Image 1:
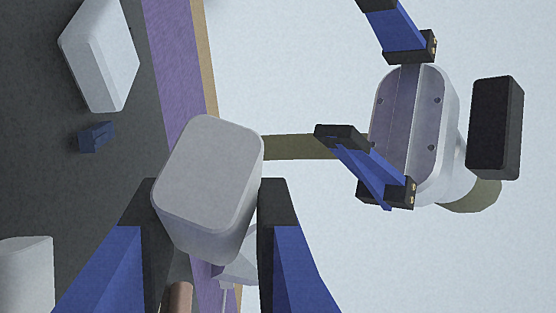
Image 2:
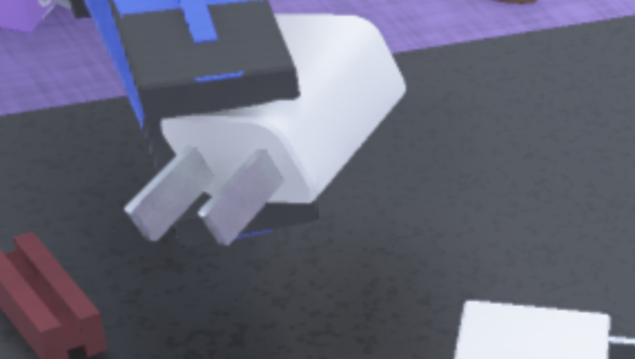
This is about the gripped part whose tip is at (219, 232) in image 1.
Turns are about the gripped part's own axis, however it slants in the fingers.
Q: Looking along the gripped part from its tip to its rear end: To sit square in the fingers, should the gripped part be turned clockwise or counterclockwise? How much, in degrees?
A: Clockwise, 22°
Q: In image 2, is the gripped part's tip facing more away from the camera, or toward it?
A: Toward
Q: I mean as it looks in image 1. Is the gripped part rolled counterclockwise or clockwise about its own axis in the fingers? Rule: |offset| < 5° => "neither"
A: Clockwise
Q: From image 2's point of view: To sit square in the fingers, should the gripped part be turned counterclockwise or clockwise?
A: Clockwise
